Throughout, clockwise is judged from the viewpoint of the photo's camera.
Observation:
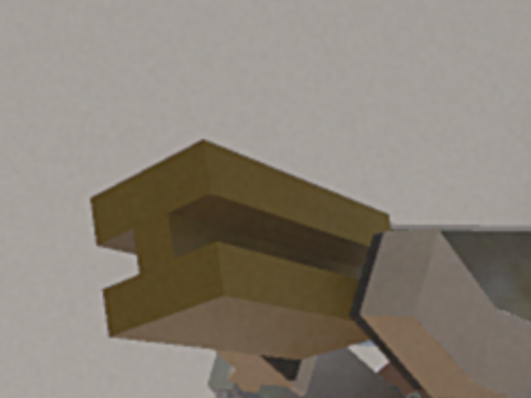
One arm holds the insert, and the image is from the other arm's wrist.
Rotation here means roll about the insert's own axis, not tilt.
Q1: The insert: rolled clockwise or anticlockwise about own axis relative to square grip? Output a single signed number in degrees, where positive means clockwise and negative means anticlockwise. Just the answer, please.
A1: -16
